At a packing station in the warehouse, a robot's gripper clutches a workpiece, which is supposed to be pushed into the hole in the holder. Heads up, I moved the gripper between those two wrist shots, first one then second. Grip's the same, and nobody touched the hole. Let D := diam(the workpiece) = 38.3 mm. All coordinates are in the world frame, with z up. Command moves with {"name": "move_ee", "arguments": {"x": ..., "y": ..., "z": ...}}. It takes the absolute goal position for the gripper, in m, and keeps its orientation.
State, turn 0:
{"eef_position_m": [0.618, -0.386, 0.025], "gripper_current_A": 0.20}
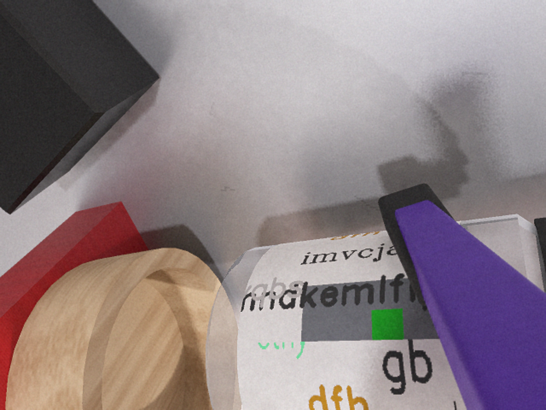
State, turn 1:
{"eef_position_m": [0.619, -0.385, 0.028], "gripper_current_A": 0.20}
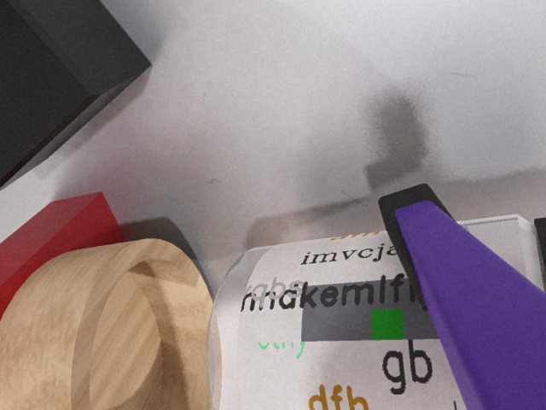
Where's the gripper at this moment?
[0.619, -0.385, 0.028]
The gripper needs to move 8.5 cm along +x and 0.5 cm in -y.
{"name": "move_ee", "arguments": {"x": 0.704, "y": -0.390, "z": 0.028}}
